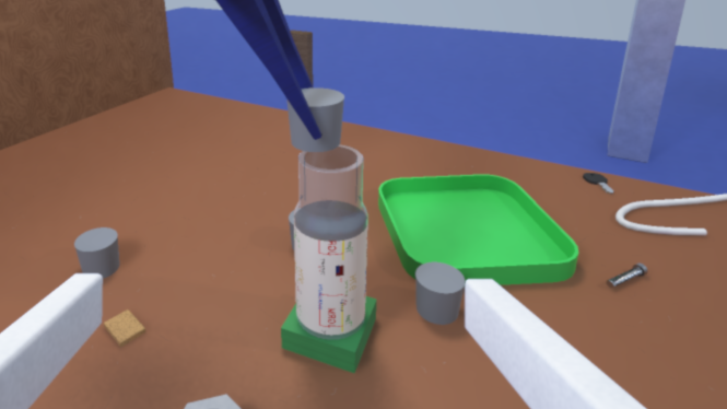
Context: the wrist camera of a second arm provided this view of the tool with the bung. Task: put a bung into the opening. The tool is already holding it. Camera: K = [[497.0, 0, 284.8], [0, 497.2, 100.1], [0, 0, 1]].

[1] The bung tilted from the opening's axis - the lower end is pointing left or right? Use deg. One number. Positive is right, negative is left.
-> 0
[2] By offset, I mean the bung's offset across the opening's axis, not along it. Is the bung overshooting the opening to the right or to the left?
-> left
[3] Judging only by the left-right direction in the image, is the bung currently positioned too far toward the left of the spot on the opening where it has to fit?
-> Yes
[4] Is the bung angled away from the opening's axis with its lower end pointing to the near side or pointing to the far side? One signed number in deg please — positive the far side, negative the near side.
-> 0
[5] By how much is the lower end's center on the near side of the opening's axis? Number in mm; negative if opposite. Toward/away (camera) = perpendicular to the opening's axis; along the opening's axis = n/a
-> -0.6
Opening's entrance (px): [330, 157]
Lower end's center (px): [315, 141]
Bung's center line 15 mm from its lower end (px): [315, 118]
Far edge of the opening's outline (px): [330, 145]
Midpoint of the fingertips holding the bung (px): [319, 125]
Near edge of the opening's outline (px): [331, 169]
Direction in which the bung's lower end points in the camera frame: [0.03, 0.94, 0.33]
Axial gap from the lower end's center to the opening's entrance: 9.9 mm
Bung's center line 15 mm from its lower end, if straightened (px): [315, 118]
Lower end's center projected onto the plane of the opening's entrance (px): [315, 156]
